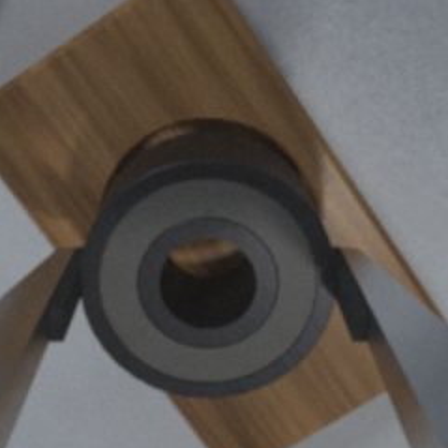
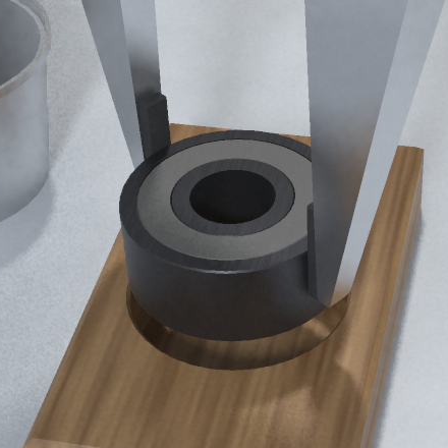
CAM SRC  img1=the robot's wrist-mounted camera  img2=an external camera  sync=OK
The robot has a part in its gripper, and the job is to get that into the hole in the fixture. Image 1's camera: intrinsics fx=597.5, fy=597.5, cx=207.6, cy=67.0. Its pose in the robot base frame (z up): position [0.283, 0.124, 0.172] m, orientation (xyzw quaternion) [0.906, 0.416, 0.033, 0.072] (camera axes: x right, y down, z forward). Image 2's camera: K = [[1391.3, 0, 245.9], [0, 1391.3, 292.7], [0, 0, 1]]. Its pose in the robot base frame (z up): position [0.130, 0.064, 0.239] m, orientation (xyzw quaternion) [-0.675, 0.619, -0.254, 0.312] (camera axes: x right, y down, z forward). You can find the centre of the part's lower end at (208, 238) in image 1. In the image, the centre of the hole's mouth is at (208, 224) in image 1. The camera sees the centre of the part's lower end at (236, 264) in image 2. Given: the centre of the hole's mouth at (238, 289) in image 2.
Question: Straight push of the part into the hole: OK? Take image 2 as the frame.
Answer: Yes. It's lined up and straight, so push it straight in.
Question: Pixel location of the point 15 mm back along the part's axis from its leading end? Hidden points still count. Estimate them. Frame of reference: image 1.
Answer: (208, 280)
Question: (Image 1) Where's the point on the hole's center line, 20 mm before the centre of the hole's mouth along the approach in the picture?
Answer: (208, 277)
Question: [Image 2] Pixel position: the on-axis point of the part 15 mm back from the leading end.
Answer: (232, 200)
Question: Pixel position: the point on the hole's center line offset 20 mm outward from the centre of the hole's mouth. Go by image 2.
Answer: (233, 205)
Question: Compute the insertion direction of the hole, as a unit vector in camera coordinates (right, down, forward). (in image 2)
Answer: [0.04, 0.74, 0.68]
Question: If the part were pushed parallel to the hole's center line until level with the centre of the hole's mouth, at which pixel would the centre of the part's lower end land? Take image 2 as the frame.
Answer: (238, 289)
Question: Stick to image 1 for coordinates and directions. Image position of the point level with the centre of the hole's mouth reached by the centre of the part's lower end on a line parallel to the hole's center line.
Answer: (208, 224)
